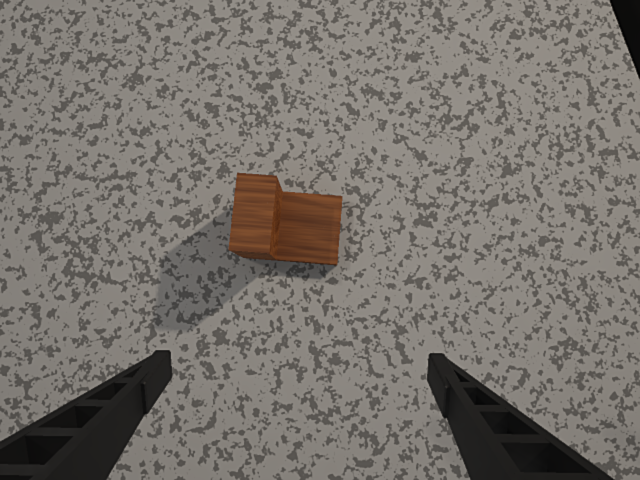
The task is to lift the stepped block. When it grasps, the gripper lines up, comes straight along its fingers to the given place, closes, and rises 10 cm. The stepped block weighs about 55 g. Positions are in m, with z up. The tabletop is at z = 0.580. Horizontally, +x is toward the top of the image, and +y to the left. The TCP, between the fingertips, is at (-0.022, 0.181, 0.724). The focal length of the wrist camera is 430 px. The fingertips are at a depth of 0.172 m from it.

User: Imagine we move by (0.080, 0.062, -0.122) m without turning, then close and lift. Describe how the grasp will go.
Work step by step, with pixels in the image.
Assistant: Open fingertips: (151, 221) and (294, 223)
Their height above the table: 0.021 m
Way in: clear.
The fingers overlap it by 0.033 m from their tips.
Width at the pads: 0.025 m
Once gripped, the pads press on it head-on.
Weight: about 55 g
Center of mass: (272, 222)
The pads can hold that.
Answer: It's held firmly, and lifts cleanly.
